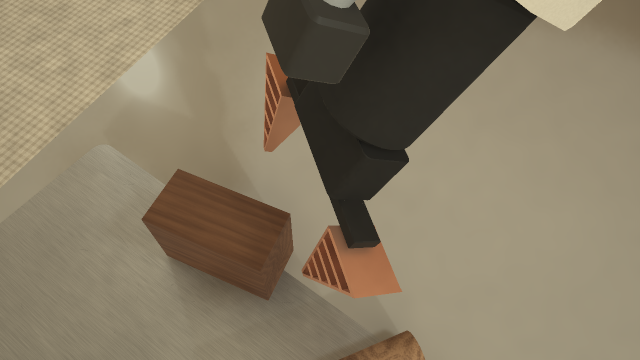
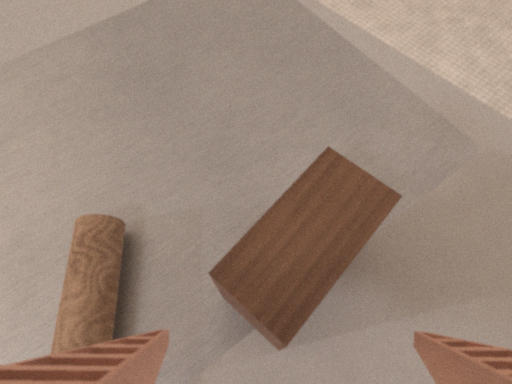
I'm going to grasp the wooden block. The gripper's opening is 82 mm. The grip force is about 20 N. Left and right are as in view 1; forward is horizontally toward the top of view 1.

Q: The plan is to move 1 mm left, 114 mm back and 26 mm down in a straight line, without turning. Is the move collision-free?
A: No
